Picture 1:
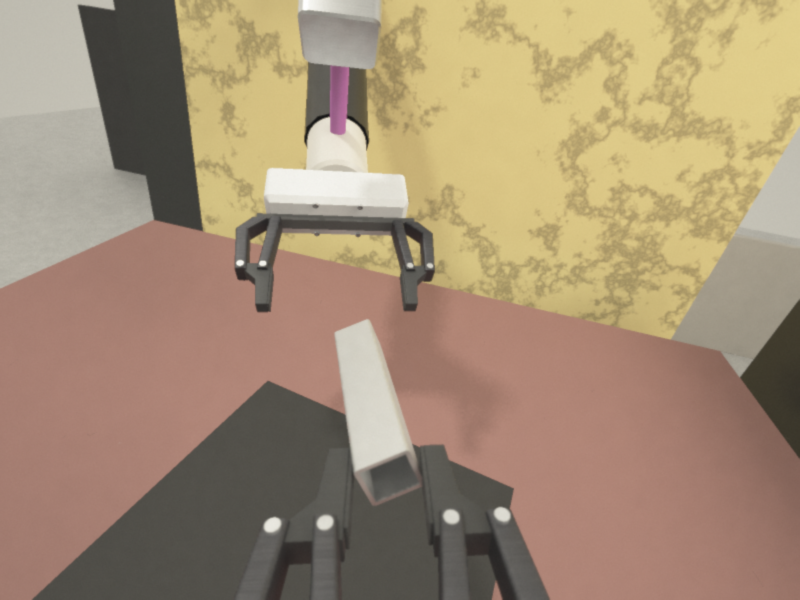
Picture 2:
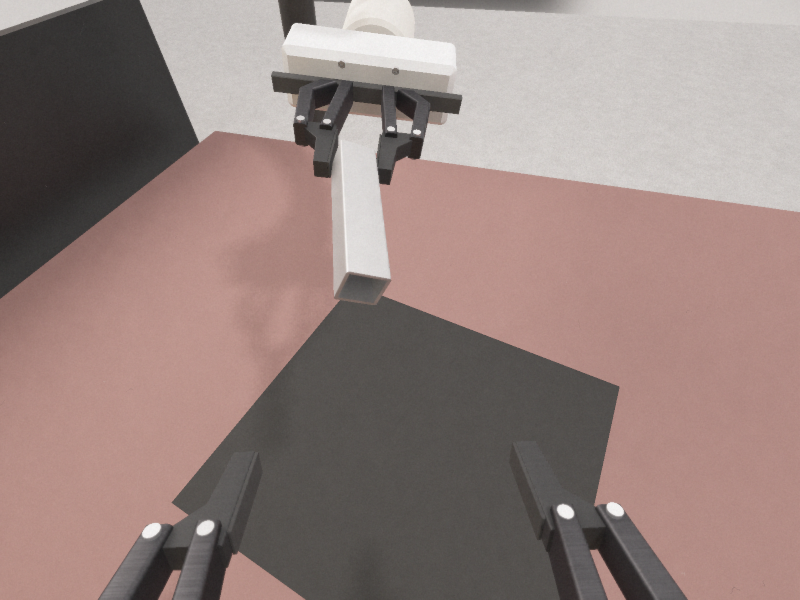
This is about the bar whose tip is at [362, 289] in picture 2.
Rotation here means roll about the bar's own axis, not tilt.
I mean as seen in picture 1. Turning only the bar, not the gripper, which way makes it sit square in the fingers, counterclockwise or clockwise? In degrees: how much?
18 deg clockwise
